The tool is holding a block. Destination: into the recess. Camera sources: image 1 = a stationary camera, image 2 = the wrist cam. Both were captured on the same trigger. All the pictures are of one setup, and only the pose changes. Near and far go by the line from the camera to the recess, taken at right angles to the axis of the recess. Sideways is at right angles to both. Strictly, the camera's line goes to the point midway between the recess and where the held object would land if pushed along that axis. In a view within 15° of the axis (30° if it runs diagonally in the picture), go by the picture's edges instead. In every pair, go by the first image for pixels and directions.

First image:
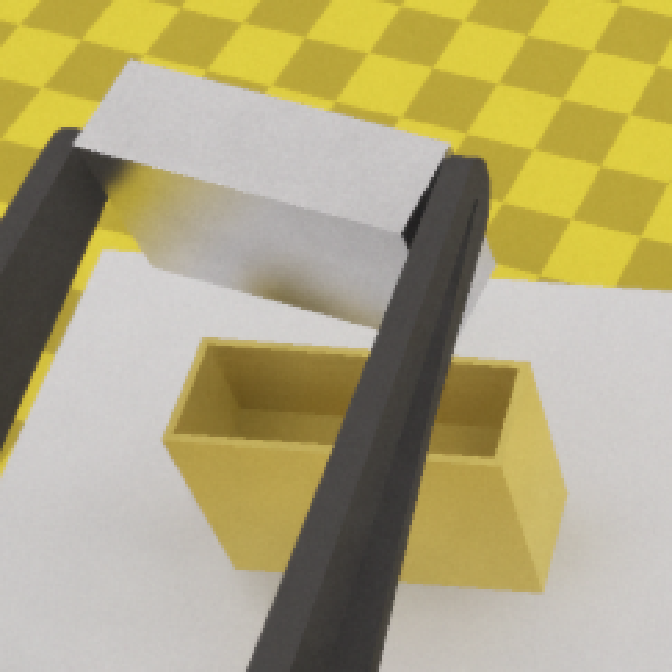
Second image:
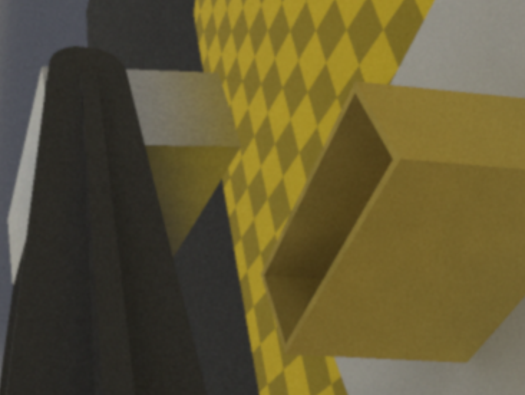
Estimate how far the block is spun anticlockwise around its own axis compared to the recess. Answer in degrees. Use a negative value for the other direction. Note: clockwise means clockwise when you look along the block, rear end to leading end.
-12

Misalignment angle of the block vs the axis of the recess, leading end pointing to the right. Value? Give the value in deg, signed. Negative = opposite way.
3

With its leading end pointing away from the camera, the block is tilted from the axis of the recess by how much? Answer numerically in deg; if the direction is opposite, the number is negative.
5

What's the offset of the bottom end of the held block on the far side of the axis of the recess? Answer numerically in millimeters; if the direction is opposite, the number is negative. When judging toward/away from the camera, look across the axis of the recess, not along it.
7.2
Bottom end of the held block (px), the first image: (324, 266)
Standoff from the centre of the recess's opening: 30.0 mm

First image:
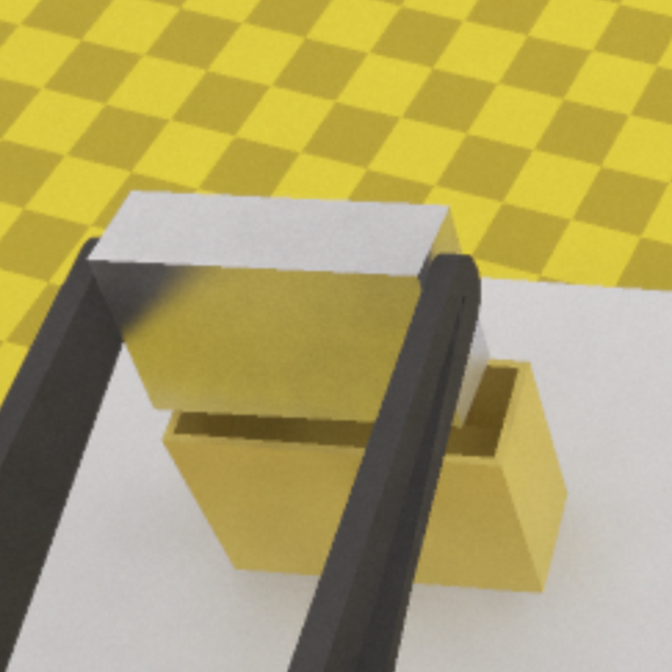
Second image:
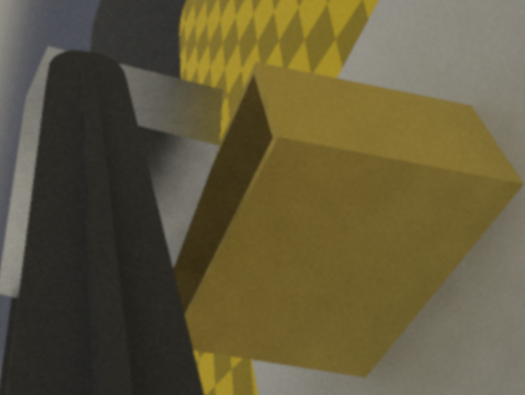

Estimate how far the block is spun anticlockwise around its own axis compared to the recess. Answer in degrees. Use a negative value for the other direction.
-1

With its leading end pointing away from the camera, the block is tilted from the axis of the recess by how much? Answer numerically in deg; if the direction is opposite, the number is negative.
-10

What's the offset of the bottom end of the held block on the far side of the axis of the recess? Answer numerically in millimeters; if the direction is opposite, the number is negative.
1.9
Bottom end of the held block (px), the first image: (324, 382)
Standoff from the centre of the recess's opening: 5.2 mm

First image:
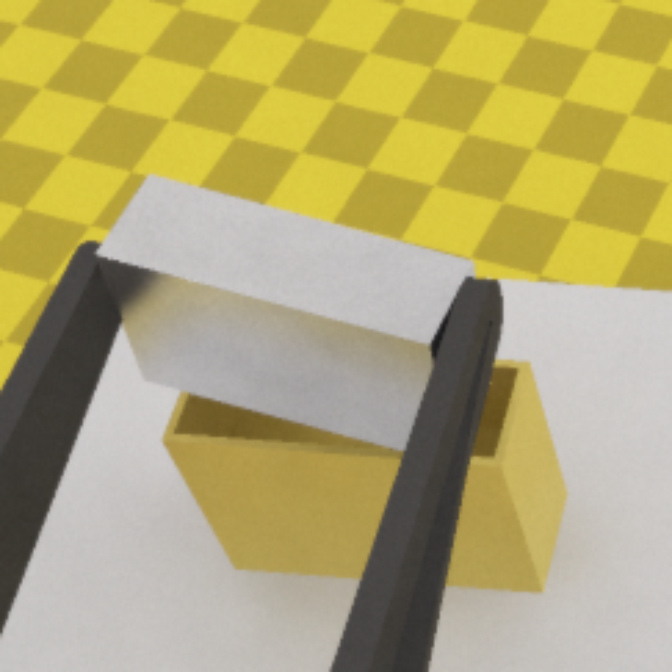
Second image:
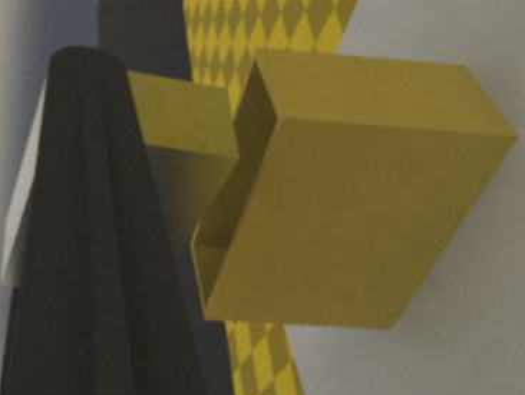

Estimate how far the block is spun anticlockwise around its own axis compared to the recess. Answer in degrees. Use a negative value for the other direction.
-9

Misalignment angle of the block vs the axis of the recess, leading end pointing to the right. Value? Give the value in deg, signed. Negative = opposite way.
-5

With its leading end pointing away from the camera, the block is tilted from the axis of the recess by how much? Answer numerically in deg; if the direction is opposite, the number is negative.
3

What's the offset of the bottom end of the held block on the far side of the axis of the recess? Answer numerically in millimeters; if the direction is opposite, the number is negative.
-2.0
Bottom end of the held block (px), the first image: (319, 382)
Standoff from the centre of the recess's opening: 10.7 mm
